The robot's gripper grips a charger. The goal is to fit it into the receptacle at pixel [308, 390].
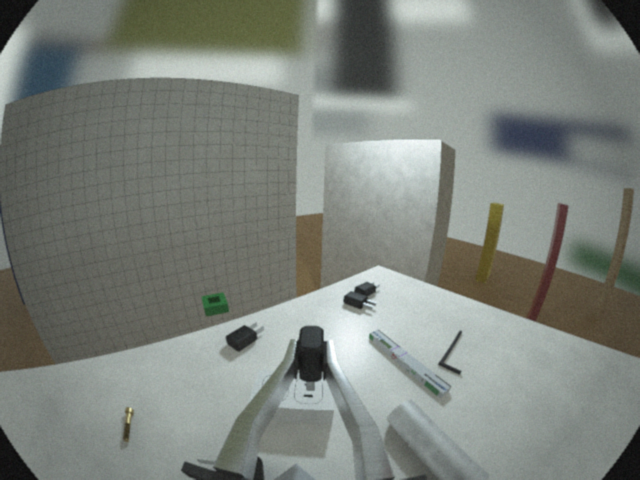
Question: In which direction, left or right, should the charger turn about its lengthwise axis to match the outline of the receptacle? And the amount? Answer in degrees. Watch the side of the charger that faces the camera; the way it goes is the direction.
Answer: 0°

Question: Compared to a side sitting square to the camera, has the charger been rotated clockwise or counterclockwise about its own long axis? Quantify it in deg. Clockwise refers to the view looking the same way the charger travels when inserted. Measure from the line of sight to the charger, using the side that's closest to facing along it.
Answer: 2° clockwise

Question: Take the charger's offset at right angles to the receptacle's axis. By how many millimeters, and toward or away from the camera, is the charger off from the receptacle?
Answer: 11.9 mm toward the camera.

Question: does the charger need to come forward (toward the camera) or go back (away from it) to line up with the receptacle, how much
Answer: back, 11.9 mm
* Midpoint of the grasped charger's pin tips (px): (311, 383)
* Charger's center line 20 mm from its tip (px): (311, 366)
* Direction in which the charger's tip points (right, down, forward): [-0.03, 0.96, 0.28]
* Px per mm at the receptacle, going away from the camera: 0.9
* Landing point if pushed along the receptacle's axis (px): (310, 401)
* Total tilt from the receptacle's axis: 0°
